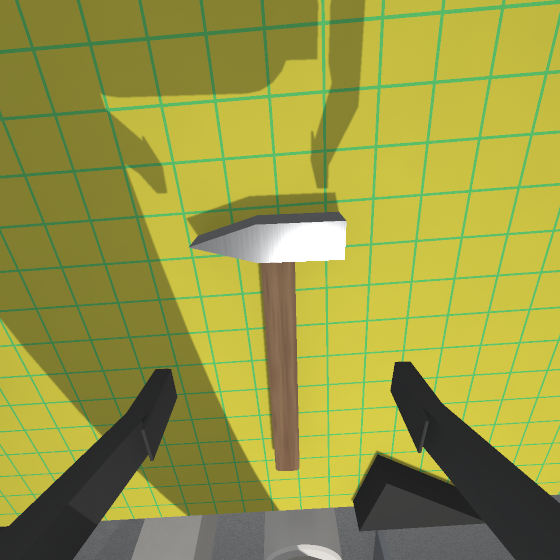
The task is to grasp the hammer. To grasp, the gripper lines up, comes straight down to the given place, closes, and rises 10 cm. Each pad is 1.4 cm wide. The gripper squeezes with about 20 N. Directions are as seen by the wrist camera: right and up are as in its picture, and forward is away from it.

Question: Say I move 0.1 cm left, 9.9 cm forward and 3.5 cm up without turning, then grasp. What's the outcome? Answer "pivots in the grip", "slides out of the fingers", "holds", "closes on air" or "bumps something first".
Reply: holds
